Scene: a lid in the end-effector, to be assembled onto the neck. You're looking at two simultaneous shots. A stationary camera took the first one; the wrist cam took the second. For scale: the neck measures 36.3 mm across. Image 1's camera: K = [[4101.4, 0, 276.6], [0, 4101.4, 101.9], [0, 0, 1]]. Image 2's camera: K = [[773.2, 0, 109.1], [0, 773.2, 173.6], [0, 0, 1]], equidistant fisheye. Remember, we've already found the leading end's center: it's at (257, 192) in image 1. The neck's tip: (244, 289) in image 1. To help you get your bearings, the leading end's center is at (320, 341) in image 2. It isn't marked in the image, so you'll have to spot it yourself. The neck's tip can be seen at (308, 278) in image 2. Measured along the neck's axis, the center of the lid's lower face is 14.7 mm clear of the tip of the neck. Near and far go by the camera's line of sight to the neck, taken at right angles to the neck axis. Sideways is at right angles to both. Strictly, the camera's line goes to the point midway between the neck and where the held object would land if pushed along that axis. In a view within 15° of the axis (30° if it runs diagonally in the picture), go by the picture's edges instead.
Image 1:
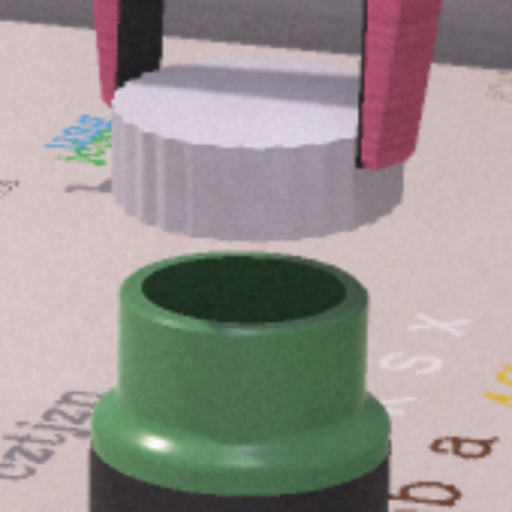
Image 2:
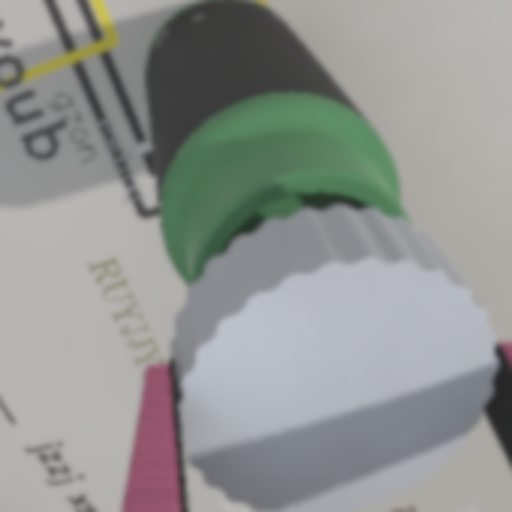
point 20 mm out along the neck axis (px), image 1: (247, 157)
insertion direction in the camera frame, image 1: [-0.02, 0.96, 0.28]
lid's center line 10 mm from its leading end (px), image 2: (336, 386)
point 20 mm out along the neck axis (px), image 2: (339, 359)
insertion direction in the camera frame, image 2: [0.01, -0.42, 0.91]
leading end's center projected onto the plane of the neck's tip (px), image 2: (299, 284)
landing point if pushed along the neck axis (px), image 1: (255, 289)

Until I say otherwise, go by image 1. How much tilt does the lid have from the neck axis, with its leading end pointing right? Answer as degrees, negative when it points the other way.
+1

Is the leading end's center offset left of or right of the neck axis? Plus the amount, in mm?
2 mm right

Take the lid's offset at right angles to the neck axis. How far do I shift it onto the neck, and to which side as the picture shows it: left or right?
2 mm to the left

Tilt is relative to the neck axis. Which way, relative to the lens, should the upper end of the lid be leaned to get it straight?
Away from the lens
